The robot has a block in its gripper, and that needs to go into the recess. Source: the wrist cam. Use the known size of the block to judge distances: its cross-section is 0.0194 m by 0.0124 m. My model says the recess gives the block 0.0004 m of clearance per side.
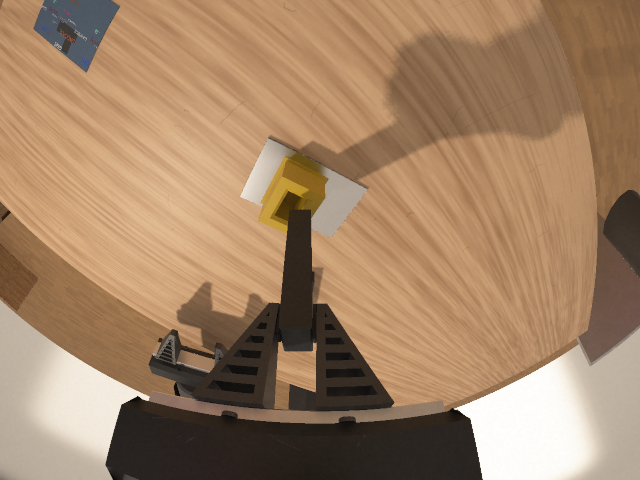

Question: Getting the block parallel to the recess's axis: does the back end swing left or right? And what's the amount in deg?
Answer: left, 1°

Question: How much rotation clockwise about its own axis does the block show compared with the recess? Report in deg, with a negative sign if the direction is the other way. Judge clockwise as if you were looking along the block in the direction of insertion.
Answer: -30

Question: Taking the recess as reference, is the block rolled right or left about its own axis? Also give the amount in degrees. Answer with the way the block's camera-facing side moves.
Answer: left, 30°

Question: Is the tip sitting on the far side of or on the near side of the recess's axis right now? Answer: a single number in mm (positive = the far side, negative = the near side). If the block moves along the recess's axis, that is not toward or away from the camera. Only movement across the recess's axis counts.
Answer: 2.6

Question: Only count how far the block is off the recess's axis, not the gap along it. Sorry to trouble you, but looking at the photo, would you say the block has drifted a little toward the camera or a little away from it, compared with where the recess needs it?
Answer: away

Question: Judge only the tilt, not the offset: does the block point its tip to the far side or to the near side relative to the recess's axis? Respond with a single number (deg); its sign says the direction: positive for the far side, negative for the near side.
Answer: -1

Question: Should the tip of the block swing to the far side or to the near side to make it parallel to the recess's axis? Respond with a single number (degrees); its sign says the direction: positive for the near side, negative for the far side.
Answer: -1

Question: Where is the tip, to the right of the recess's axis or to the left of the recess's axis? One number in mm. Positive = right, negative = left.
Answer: 7.3

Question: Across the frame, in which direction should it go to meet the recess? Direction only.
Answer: left

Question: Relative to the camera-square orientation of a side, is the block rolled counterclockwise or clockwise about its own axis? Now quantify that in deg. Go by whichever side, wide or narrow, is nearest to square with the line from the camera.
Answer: counterclockwise, 4°
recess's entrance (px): (290,209)
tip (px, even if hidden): (300,222)
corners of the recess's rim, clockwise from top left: (288,192), (307,201), (292,225), (273,217)
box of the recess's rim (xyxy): [273, 192, 307, 225]
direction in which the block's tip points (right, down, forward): [-0.03, -0.64, 0.77]
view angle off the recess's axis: 33°
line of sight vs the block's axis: 36°
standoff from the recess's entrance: 8.6 mm
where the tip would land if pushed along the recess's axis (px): (301,214)
